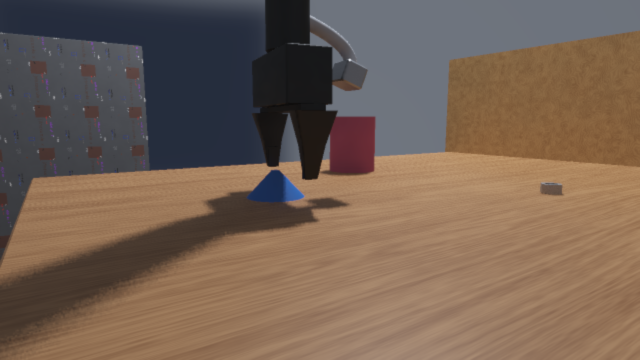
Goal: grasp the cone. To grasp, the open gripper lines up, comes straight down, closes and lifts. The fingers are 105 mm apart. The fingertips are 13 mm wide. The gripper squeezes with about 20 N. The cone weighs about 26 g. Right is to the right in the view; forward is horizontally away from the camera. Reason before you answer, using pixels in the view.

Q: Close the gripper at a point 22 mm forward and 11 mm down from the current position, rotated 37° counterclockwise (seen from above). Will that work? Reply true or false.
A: Open fingertips: (252, 176) and (333, 183)
Their height above the table: 14 mm
Way in: clear.
Between the pads: nothing. They close 5 mm to the side of it.
Answer: false
